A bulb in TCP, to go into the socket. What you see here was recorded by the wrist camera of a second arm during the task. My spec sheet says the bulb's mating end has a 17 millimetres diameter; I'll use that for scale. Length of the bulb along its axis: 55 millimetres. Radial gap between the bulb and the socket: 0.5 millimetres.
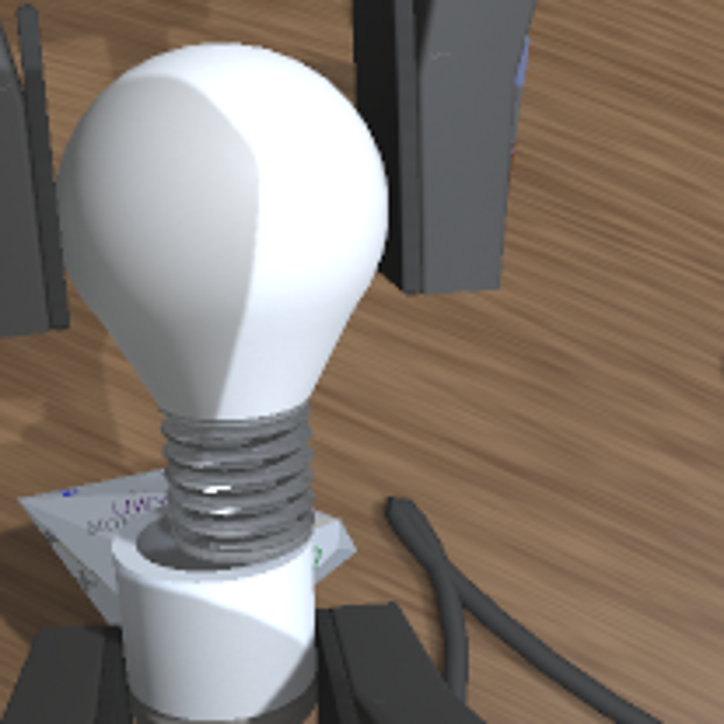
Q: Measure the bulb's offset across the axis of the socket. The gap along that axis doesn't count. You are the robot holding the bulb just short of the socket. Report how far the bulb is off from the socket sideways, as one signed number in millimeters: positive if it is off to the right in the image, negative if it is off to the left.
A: +3.6 mm
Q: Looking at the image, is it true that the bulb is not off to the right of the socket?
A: No
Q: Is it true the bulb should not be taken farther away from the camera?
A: No
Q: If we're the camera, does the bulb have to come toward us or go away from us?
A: away from us
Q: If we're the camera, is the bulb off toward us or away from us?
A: toward us
